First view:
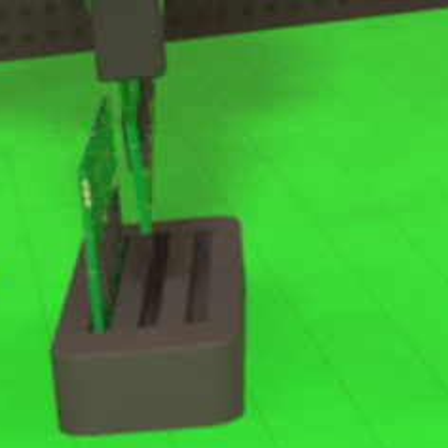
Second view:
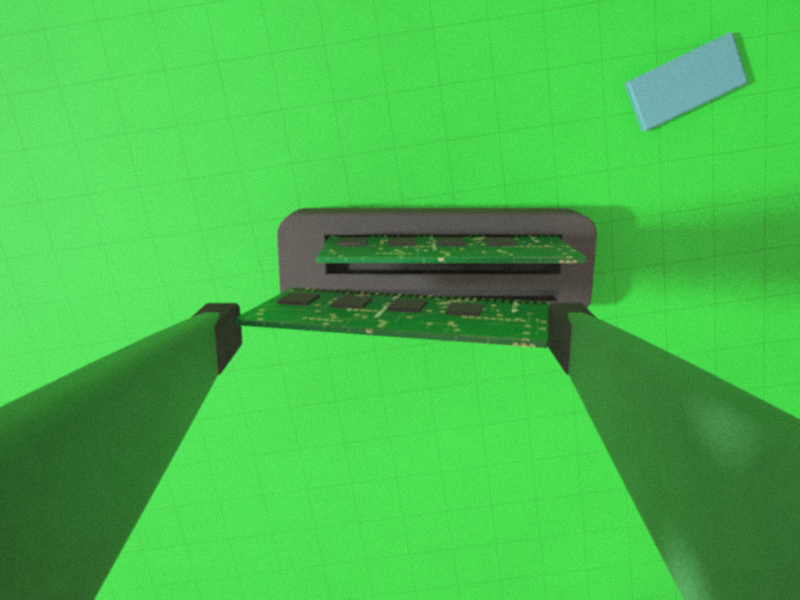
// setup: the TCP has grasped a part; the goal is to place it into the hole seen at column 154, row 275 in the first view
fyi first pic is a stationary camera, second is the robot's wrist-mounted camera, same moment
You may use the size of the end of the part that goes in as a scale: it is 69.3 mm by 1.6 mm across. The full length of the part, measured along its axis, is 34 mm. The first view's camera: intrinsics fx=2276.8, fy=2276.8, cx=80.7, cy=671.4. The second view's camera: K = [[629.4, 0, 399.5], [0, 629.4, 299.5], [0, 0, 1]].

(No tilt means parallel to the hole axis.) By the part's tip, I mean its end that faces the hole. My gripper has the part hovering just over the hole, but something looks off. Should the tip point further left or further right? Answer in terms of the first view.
Further left.
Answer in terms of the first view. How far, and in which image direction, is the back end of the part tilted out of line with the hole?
2.5° to the left
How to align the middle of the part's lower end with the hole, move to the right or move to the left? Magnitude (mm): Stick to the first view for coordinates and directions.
1.3 mm left
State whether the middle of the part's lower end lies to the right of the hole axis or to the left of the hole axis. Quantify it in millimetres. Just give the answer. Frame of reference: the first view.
1.3 mm right
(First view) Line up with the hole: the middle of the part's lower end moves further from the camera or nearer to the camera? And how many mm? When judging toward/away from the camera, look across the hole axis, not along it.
9.5 mm further
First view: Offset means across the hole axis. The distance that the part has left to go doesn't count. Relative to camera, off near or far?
Near
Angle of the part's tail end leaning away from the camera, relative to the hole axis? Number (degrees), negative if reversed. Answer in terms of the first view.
-13.2
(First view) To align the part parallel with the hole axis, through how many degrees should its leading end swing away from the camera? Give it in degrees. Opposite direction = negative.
-13.2
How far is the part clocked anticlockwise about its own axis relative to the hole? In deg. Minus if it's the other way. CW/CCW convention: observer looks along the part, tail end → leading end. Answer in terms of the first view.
0.0
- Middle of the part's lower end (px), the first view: x=149, y=147
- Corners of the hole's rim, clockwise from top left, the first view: x=153, y=232, x=170, y=230, x=156, y=326, x=136, y=327
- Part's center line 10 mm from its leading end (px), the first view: x=142, y=95
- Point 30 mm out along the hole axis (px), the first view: x=139, y=116
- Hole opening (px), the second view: x=443, y=268
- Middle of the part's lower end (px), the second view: x=414, y=296
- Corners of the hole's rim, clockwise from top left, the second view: x=325, y=262, x=560, y=262, x=560, y=274, x=326, y=274
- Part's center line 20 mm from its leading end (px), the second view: x=396, y=316
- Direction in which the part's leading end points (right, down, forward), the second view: [0.23, -0.23, 0.95]
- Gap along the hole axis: 26.0 mm
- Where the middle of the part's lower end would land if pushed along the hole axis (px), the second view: x=412, y=274
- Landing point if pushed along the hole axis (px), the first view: x=162, y=287
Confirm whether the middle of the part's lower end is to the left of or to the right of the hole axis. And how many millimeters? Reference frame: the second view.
9.4 mm left
